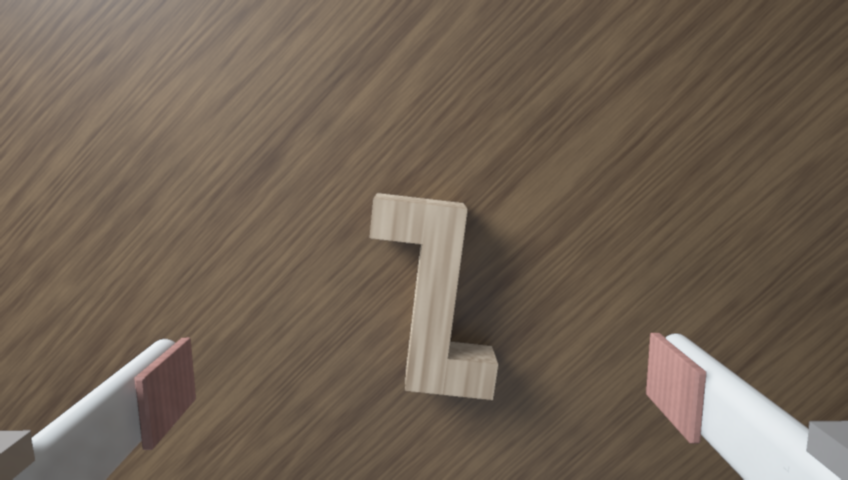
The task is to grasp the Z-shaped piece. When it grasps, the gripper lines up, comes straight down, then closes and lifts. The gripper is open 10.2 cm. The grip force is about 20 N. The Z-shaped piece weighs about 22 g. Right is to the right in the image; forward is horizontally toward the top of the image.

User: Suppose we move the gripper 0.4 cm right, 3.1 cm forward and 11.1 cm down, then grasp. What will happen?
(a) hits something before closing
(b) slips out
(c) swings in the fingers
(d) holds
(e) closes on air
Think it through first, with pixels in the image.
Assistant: Open fingertips: (307, 187) and (553, 185)
Their height above the table: 0.3 cm
Way in: clear.
The fingers overlap it by 1.7 cm from their tips.
They meet a corner or a slope.
That's too steep for friction to hold.
Answer: b

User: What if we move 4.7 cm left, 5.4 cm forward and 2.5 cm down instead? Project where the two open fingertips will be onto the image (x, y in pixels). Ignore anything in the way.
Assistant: (28, 125) and (435, 122)

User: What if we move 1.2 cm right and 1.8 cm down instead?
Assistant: (268, 341) and (664, 336)

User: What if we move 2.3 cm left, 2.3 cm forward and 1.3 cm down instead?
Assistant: (113, 258) and (539, 254)

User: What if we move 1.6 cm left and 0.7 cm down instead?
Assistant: (136, 356) and (566, 351)
